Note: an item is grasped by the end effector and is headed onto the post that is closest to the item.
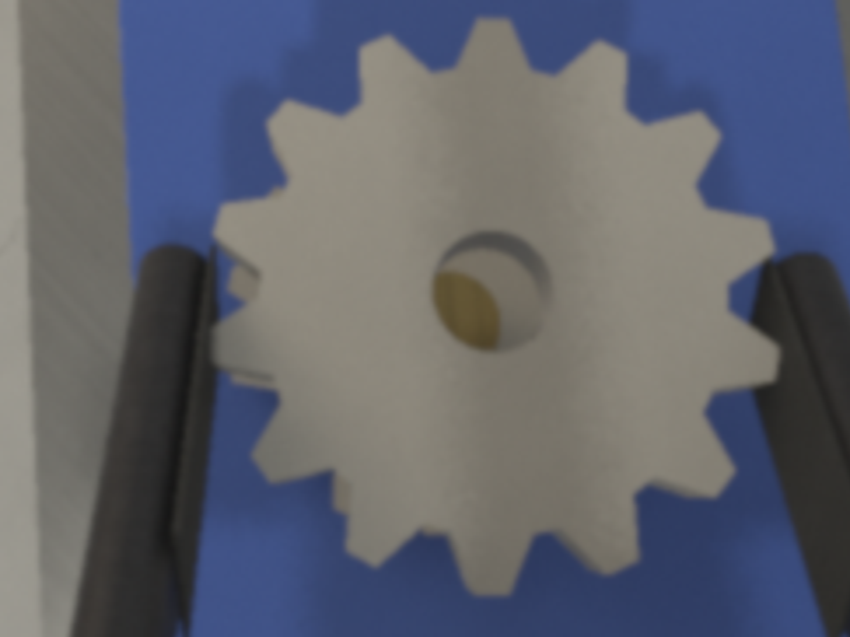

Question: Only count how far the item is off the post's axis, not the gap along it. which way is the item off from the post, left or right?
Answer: right

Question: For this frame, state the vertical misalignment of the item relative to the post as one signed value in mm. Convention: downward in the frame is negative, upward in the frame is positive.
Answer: +2 mm

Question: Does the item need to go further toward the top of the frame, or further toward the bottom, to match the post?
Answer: Further toward the bottom

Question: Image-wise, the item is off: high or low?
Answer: High

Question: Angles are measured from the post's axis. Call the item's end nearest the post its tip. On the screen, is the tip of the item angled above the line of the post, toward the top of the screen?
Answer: No

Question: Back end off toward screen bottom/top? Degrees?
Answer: Toward screen top, 7°
